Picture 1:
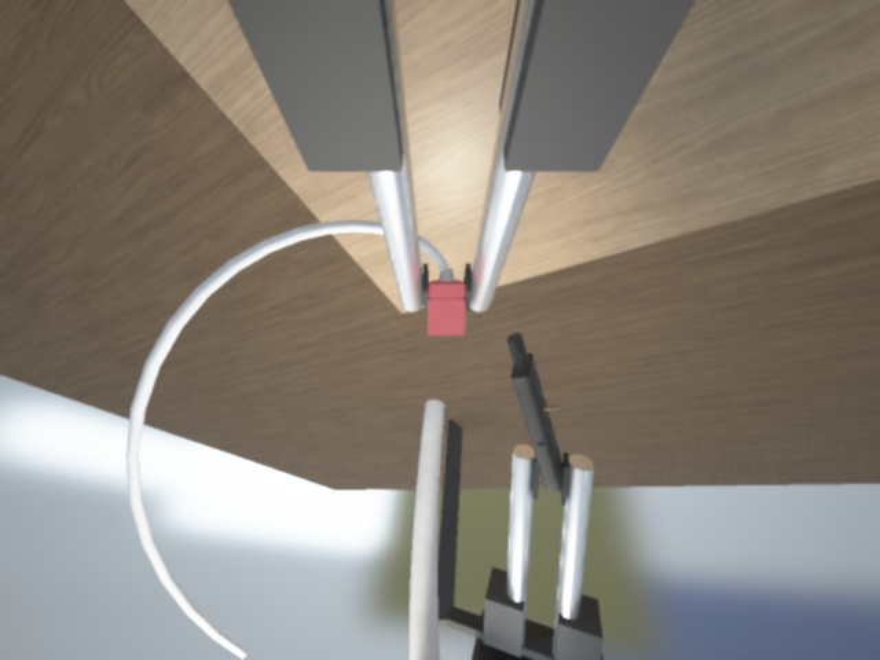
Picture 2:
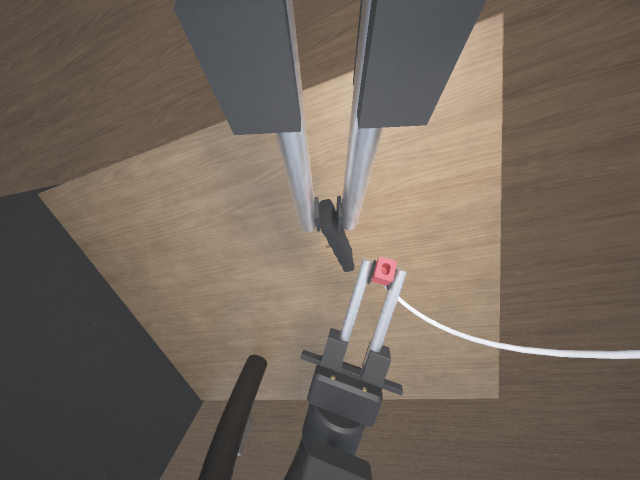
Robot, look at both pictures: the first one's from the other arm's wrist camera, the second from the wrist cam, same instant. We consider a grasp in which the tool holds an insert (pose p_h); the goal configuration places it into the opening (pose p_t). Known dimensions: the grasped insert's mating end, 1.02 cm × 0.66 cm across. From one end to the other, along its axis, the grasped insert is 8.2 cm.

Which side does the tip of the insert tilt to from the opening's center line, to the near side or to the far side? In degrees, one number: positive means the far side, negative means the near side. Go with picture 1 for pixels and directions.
-9
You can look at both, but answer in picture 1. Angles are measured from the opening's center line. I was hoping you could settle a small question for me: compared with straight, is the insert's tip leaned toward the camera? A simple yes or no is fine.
Yes
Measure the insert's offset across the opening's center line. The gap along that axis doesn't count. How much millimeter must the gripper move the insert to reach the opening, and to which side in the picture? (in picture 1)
32.1 mm to the left
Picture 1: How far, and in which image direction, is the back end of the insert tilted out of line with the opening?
18° to the right
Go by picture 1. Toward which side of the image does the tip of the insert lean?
Left
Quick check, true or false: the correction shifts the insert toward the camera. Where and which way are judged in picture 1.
False
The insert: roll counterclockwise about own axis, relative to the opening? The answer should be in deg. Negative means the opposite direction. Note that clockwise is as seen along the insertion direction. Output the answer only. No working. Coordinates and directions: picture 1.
+20
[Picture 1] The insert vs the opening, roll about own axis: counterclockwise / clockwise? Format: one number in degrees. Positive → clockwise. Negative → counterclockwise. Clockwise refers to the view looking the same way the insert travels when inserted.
-20
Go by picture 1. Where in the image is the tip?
(514, 337)
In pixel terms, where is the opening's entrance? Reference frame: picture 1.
(446, 330)
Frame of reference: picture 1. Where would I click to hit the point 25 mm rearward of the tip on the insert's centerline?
(527, 383)
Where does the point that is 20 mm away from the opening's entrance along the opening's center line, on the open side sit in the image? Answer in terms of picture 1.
(446, 369)
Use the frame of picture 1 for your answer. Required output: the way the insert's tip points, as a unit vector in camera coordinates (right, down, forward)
[-0.33, -0.90, -0.28]
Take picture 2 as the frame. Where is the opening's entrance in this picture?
(385, 268)
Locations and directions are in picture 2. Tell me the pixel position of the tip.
(351, 266)
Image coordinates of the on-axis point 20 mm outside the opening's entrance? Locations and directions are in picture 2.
(391, 263)
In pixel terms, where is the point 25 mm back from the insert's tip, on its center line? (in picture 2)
(345, 253)
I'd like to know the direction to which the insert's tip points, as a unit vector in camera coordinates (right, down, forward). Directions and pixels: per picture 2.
[0.31, 0.52, 0.80]
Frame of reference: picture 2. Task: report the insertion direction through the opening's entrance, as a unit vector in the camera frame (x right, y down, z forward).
[0.03, 0.36, 0.93]
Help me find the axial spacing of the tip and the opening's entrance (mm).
1.6 mm
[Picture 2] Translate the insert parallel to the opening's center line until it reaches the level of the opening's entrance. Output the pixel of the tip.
(350, 266)
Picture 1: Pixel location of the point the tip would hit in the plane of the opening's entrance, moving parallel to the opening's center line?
(514, 333)
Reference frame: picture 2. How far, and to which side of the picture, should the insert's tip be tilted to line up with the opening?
16° to the left
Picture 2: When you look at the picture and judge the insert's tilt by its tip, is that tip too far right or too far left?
The tip is too far right.
